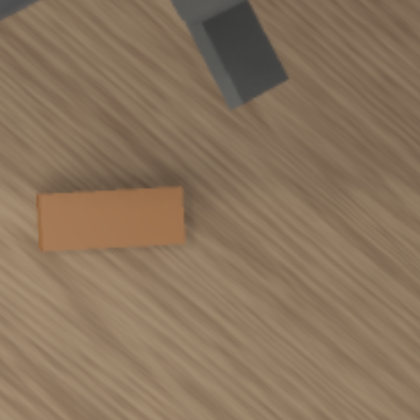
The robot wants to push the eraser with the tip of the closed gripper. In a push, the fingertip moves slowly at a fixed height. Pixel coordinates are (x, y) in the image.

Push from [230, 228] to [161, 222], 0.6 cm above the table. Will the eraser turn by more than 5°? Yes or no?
No
